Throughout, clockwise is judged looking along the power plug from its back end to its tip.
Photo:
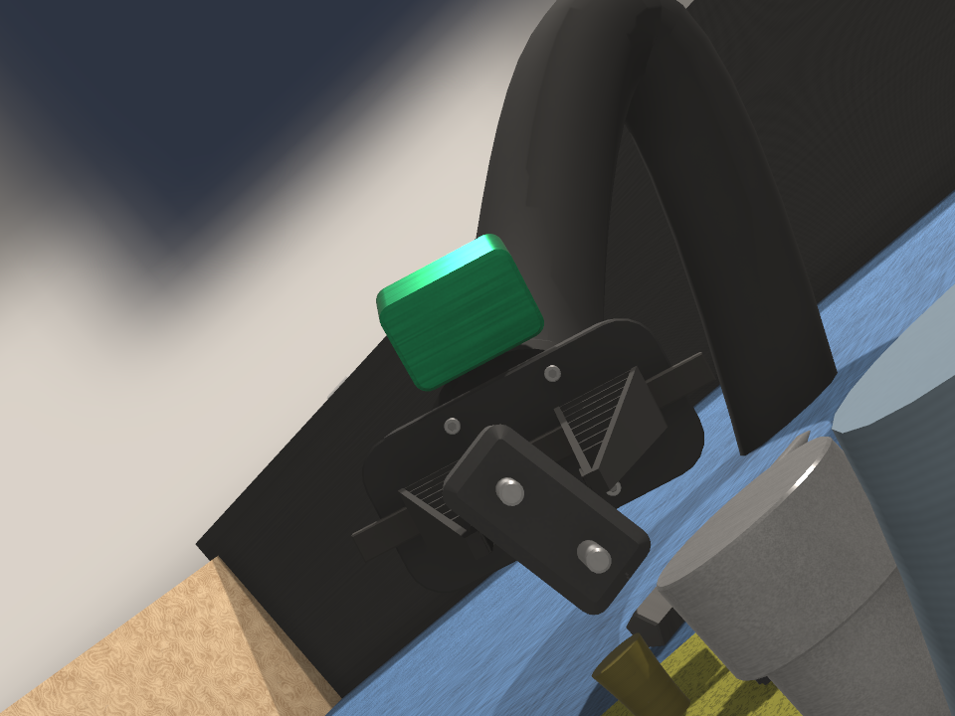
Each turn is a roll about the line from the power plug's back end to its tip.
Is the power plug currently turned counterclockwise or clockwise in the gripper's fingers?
clockwise
